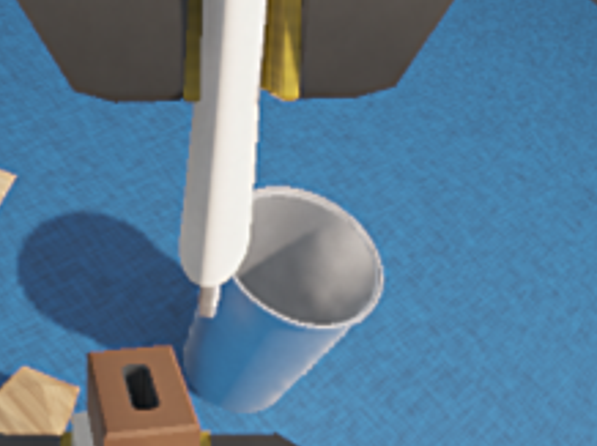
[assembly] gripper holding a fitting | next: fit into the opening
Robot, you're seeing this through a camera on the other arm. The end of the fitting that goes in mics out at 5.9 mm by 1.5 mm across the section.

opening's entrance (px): [140, 386]
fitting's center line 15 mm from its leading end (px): [222, 147]
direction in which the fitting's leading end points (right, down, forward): [-0.01, 0.79, 0.61]
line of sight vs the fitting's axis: 51 degrees
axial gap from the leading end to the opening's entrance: 9 mm
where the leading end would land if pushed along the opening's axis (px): [202, 379]

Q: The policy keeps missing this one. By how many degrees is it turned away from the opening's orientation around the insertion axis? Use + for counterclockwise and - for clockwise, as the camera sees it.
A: -21°

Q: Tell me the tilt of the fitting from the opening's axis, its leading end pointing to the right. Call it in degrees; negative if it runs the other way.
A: -1

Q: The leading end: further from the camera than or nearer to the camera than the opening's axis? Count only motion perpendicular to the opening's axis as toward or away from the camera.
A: further

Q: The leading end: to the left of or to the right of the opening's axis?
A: right

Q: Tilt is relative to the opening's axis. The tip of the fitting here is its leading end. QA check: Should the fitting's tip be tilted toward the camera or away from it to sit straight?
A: The tip should be tilted 7° toward the camera.
